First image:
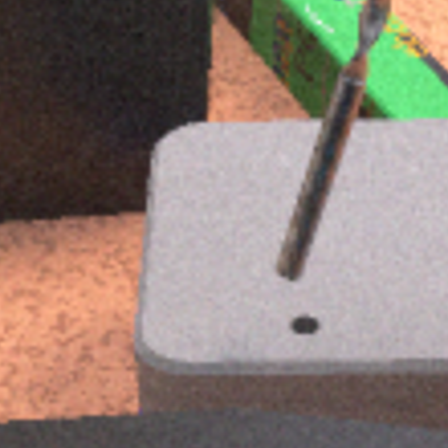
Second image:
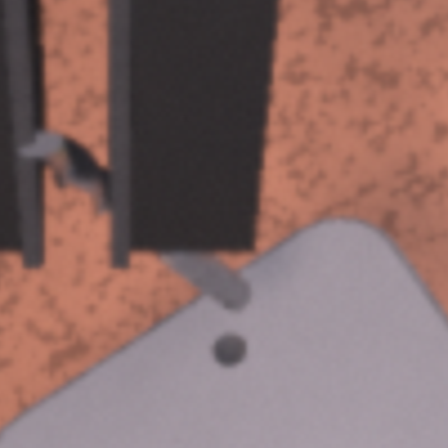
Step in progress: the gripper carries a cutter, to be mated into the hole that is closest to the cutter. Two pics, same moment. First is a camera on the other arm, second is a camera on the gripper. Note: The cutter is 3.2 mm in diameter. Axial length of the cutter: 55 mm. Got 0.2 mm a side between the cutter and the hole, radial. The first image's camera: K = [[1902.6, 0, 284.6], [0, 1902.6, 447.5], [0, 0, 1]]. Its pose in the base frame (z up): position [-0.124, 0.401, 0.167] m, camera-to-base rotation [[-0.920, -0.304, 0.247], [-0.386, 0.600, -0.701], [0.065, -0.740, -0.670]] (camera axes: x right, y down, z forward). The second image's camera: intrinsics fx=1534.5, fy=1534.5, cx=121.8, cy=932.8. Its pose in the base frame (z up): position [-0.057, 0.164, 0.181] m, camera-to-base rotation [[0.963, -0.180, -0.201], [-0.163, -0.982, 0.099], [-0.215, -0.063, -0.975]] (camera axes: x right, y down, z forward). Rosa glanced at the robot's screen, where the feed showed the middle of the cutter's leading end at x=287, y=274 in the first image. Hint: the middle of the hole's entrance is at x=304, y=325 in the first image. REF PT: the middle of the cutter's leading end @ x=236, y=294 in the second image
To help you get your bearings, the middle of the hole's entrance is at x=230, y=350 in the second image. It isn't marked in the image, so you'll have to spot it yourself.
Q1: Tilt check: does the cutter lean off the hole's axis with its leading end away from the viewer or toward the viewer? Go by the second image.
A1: Away
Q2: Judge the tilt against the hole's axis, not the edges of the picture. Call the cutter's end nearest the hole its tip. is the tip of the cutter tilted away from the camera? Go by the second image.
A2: yes
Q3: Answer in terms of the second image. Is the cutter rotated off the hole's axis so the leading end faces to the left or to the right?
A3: Right
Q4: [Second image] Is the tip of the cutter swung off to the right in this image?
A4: Yes.
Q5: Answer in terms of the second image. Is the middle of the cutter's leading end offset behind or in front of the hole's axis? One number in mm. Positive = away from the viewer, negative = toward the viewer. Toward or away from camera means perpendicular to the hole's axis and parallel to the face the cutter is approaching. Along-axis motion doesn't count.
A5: 1.4
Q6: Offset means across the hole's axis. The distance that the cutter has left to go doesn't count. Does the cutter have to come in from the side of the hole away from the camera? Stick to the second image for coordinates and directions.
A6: Yes
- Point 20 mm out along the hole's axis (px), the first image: x=302, y=181
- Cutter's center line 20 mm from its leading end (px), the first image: x=340, y=114
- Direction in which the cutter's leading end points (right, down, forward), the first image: [-0.29, 0.82, 0.50]
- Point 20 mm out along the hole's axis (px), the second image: x=213, y=241
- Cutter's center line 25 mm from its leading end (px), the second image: x=166, y=240
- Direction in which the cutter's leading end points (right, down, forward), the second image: [0.30, -0.21, 0.93]
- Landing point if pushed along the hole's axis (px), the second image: x=242, y=334
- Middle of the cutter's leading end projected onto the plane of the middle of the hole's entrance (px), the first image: x=288, y=329
